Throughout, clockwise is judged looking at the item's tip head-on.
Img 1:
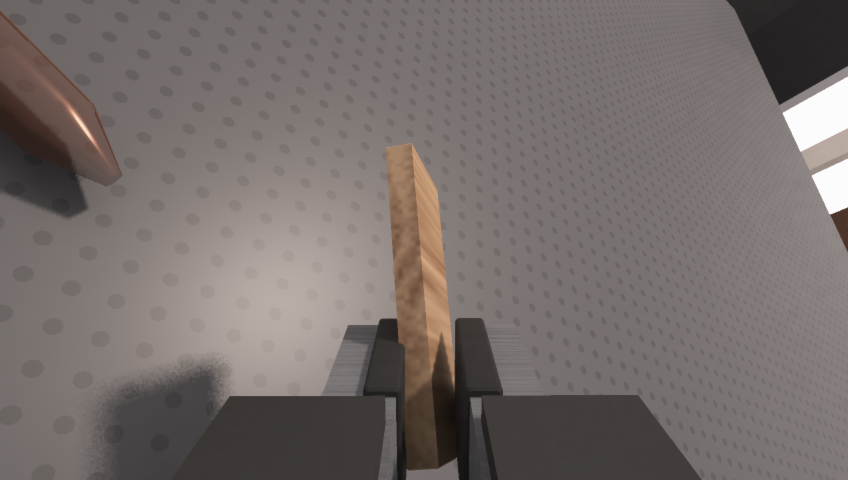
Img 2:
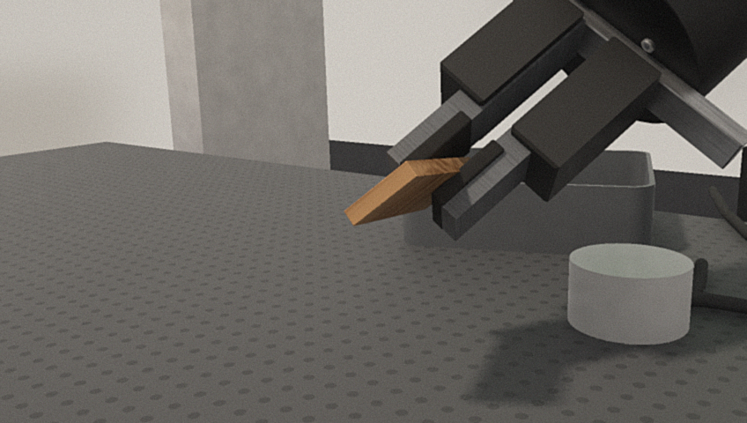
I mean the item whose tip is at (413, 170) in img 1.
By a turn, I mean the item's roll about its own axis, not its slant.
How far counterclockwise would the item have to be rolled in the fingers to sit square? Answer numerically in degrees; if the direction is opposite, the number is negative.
13
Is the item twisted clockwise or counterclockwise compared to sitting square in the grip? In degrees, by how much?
13° clockwise
